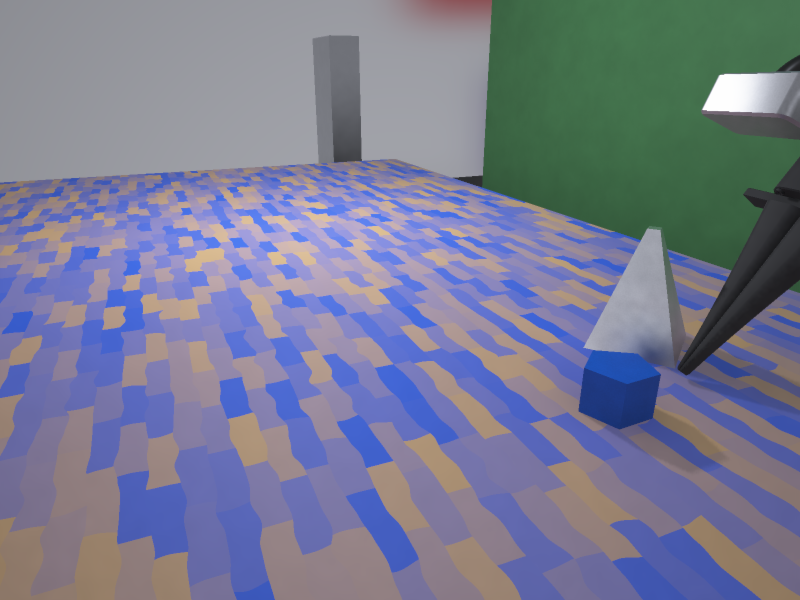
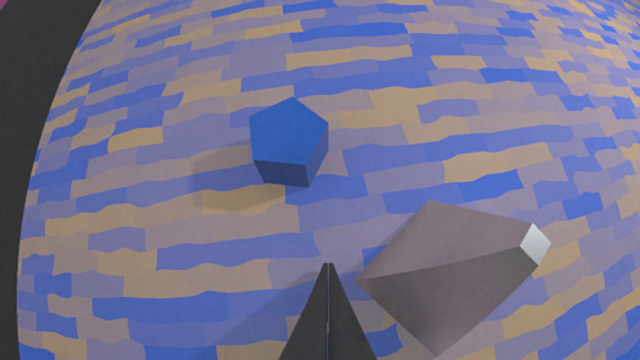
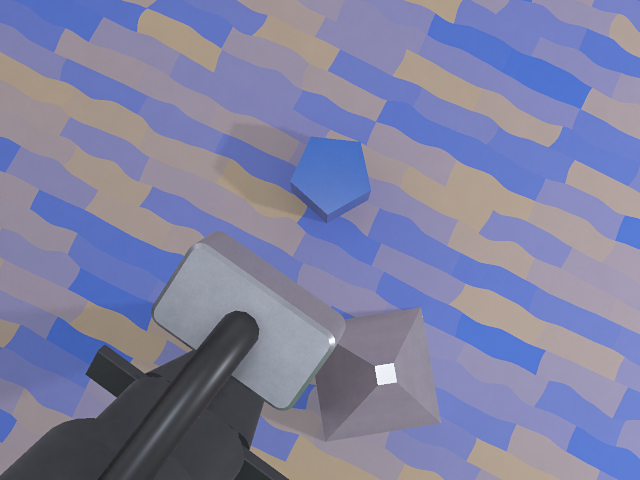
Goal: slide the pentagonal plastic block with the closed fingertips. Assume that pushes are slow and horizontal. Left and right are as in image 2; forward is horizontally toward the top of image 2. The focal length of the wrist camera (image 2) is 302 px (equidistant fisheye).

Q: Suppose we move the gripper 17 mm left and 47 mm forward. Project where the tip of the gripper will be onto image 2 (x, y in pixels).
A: [294, 176]

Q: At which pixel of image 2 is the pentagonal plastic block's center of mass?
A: [288, 144]

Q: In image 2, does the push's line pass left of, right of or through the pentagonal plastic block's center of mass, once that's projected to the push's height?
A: Through it

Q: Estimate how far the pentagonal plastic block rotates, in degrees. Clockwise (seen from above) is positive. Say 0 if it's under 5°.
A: 0
